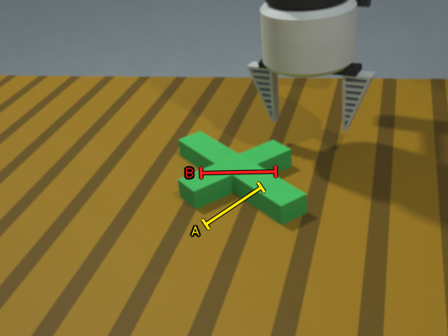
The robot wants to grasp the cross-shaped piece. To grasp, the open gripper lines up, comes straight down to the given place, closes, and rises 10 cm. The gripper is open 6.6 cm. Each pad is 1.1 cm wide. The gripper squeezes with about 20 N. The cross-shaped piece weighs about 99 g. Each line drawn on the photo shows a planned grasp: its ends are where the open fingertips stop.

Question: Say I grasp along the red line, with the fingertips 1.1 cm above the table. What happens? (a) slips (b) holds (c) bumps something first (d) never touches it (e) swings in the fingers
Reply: b
